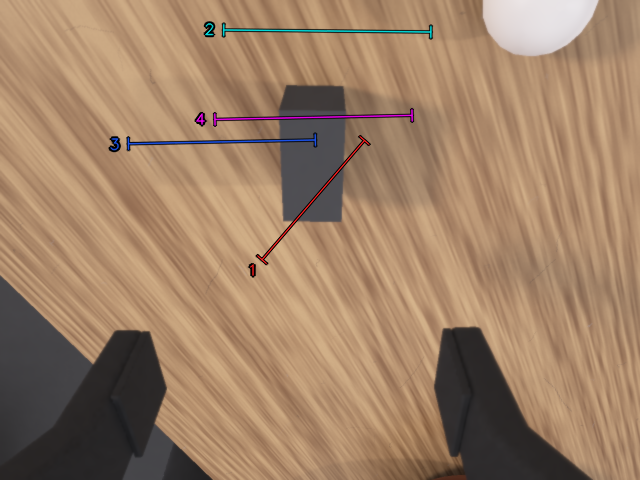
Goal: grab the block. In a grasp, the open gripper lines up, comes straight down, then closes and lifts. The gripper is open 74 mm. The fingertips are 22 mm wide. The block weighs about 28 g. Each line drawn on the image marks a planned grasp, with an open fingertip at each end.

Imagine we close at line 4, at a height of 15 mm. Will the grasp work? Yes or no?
Yes
